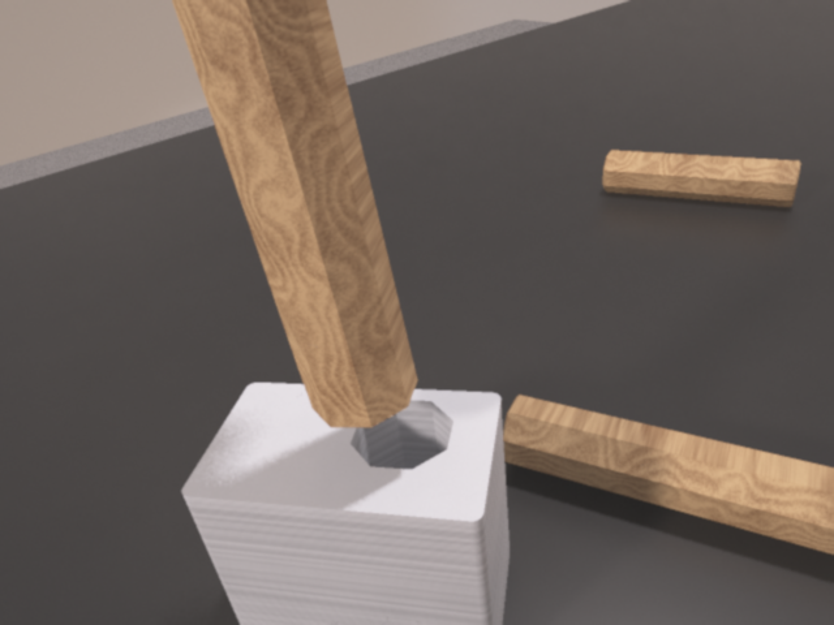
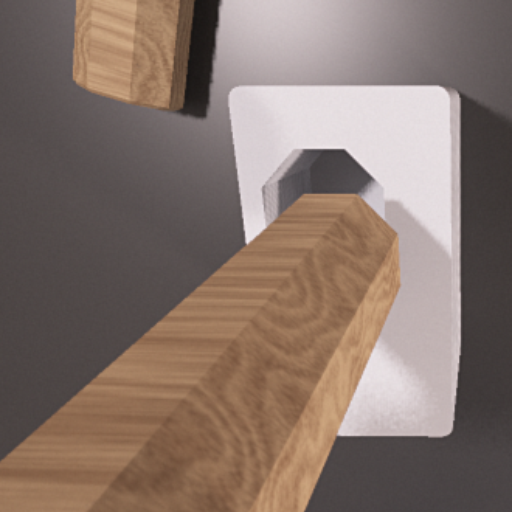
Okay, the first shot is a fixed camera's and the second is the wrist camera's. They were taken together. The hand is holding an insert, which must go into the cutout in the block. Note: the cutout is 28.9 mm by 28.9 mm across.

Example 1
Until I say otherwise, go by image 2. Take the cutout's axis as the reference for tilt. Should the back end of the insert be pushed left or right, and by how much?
Right, 2°

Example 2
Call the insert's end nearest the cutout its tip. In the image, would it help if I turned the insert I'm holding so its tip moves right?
No

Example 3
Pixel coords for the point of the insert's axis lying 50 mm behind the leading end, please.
[275, 345]

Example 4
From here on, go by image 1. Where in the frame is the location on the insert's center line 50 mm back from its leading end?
[317, 231]

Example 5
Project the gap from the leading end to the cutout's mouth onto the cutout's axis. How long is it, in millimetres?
18.0 mm

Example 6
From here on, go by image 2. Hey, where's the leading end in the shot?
[338, 257]

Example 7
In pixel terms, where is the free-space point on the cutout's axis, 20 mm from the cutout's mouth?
[306, 228]

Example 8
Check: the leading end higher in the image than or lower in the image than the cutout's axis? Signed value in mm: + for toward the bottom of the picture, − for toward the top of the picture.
6.7

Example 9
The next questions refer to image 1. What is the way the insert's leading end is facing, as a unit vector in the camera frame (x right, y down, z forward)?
[0.19, 0.85, 0.49]

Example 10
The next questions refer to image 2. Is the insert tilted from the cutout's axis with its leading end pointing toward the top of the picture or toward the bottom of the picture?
Up

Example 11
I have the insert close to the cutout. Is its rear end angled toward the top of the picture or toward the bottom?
Bottom

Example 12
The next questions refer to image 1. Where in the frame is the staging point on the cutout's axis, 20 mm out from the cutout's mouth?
[393, 379]

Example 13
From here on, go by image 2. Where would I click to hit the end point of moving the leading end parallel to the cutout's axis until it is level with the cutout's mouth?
[351, 243]

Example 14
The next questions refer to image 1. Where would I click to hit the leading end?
[366, 397]

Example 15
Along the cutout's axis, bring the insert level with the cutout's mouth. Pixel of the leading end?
[375, 444]

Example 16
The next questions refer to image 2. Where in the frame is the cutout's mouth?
[324, 214]

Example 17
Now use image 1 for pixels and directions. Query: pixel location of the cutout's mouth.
[402, 432]

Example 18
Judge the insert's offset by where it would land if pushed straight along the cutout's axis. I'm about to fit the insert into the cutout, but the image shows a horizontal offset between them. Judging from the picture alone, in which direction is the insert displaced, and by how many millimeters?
Left, 8.3 mm.

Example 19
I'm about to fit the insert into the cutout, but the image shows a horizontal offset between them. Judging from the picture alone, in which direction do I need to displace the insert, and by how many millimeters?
Right, 8.3 mm.

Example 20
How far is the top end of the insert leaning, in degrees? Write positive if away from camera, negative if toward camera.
+4°

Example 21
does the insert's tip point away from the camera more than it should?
no
